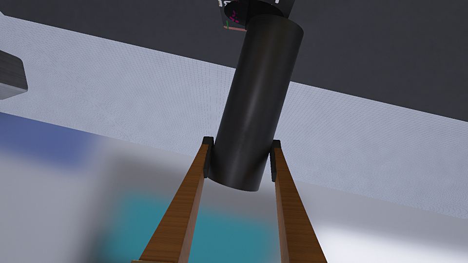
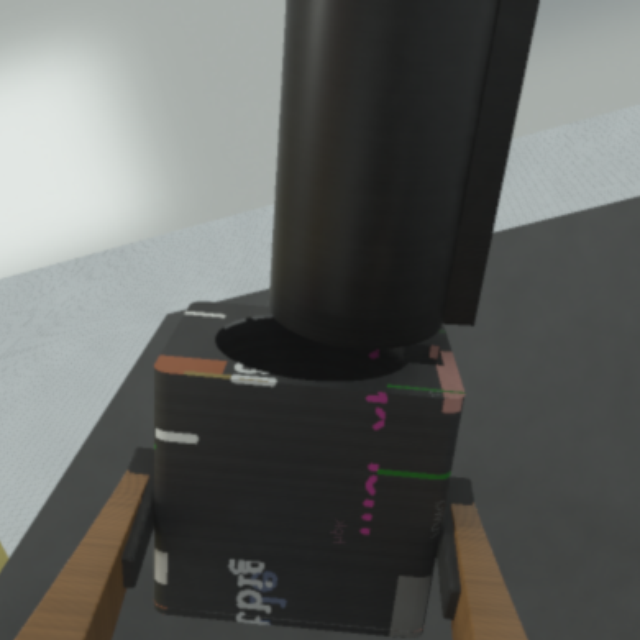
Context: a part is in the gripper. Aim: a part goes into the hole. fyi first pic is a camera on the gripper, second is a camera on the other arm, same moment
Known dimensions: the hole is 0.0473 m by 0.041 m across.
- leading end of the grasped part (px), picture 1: [276, 28]
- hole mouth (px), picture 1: [253, 15]
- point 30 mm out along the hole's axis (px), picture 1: [246, 59]
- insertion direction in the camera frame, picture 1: [0.16, -0.99, -0.01]
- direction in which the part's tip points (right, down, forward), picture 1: [0.28, -0.96, -0.01]
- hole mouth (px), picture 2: [313, 344]
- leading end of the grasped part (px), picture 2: [355, 309]
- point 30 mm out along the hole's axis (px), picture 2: [326, 197]
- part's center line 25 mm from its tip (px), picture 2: [368, 198]
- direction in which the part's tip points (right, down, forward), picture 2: [-0.07, 0.84, 0.54]
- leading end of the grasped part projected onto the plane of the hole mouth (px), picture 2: [354, 322]
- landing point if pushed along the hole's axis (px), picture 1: [276, 24]
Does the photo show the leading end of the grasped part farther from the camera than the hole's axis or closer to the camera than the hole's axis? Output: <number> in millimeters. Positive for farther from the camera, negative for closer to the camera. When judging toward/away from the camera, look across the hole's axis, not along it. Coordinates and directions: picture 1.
9
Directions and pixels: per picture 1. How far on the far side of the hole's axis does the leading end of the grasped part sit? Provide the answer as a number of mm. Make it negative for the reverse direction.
9
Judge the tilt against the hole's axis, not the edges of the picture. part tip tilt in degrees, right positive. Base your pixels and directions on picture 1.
7
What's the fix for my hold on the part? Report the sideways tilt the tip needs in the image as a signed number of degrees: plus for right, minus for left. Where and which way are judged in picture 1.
-7°
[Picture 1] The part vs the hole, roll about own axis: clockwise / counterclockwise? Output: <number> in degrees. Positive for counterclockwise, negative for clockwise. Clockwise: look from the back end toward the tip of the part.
4
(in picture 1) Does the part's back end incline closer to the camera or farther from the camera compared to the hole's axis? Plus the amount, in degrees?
0°
